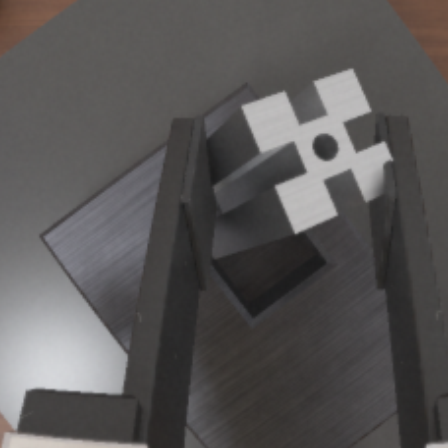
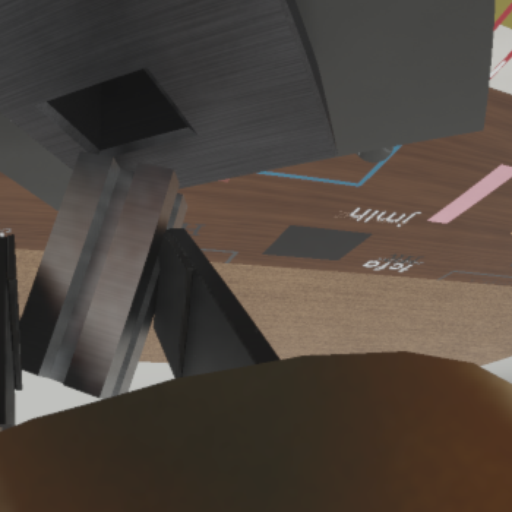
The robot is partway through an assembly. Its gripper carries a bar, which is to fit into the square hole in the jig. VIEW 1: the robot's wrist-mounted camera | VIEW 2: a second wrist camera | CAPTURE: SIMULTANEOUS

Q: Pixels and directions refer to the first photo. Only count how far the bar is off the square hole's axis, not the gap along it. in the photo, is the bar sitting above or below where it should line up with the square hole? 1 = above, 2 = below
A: 1

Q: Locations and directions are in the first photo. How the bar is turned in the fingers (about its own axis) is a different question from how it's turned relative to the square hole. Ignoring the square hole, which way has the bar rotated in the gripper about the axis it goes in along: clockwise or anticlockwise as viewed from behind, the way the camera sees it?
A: anticlockwise

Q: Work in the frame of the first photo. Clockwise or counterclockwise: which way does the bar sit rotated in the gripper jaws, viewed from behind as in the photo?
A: Counterclockwise

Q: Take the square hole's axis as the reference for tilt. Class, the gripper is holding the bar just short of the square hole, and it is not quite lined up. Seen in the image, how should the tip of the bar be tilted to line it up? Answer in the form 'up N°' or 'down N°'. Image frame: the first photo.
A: up 11.1°

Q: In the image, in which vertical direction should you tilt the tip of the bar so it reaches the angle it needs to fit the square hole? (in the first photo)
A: Up

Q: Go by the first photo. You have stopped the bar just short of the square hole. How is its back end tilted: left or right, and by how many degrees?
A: Right, 15.3°

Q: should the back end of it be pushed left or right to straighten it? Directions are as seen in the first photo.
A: left

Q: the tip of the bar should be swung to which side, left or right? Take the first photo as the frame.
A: right

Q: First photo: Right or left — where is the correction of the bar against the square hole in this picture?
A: Right

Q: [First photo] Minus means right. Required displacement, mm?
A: -5.7 mm

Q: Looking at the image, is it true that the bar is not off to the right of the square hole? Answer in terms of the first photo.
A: Yes

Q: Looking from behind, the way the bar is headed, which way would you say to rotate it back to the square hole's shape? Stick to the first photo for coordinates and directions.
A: Counterclockwise.

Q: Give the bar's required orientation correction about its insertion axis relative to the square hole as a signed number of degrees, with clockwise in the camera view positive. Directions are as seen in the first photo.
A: -14.6°

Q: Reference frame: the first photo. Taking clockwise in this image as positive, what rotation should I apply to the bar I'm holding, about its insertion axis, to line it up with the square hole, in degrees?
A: -14.6°
